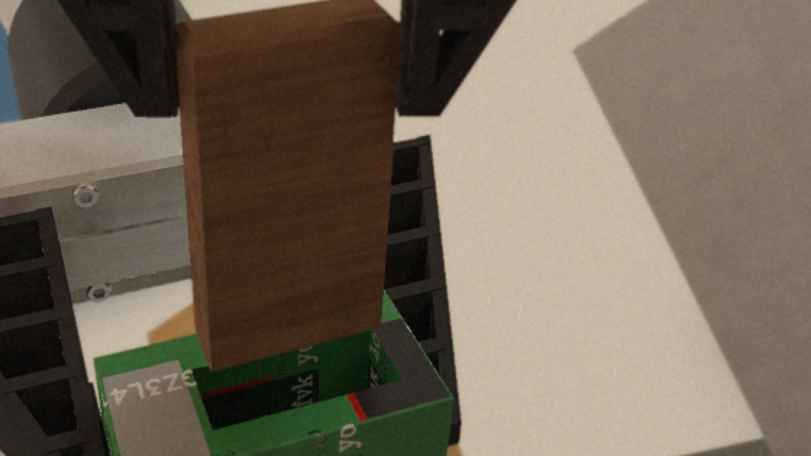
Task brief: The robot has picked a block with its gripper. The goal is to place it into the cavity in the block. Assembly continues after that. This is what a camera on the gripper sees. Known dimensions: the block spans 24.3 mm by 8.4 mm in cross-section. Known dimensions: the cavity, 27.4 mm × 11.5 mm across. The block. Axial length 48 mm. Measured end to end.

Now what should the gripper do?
Shift the block 1.2 mm right and 1.7 mm towards the camera. Then slide it straight in.
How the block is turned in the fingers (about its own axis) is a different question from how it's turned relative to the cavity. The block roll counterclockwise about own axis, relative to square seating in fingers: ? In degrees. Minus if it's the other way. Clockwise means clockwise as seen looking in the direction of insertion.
20
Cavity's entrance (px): [296, 374]
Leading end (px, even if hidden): [288, 333]
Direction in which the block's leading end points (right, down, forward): [0.00, 0.85, 0.53]
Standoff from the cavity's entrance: 6.2 mm
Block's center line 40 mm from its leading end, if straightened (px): [287, 80]
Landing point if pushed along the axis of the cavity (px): [288, 365]
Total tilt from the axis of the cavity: 0°
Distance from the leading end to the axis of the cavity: 2.1 mm
